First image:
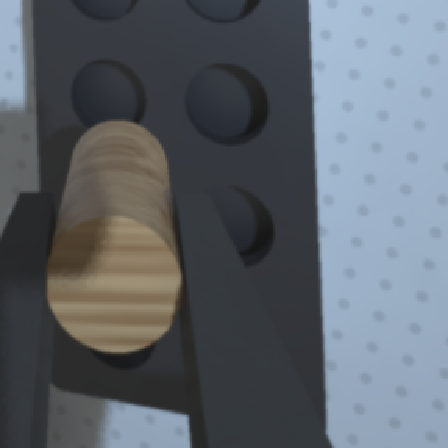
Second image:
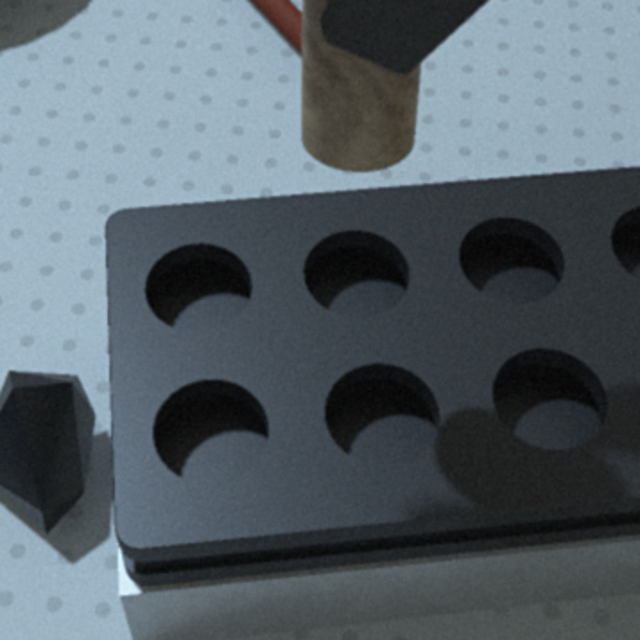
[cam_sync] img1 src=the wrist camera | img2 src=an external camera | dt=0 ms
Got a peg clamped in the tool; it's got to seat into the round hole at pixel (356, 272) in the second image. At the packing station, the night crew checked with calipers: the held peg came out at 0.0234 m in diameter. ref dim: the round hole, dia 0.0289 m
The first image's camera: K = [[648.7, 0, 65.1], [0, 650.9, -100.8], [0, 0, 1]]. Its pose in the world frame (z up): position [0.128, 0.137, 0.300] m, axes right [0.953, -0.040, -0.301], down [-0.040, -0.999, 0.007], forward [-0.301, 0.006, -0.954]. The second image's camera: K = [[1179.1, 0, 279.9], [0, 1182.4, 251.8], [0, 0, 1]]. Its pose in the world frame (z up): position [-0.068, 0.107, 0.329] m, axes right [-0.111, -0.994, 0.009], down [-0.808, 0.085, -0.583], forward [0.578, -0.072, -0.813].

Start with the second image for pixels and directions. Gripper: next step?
Swing the peg's rear end 2 degrees to the right and 11 degrees toward the viewer, pivoting on its tip. Shift the peg 2.9 mm to the right and 21.4 mm away from the viewer. Then guide it straight in.
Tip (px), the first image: [119, 168]
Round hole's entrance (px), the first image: [226, 104]
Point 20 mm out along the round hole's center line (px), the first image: [222, 123]
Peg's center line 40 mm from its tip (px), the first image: [114, 259]
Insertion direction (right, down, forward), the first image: [0.30, -0.01, 0.95]
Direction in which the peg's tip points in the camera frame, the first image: [0.10, -0.01, 0.99]
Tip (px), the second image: [358, 136]
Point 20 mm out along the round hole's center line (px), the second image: [361, 228]
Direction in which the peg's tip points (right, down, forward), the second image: [0.01, 0.73, 0.68]
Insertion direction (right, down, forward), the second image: [-0.01, 0.58, 0.81]
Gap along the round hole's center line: 79.4 mm
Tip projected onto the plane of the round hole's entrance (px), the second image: [339, 339]
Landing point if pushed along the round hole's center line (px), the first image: [167, 80]

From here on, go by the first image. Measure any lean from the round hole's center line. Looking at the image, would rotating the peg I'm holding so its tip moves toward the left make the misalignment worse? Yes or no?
Yes

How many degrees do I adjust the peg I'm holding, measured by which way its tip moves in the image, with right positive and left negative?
11°

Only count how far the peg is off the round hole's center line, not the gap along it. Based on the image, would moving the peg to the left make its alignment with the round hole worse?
Yes

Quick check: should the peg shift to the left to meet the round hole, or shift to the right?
It should shift to the right.
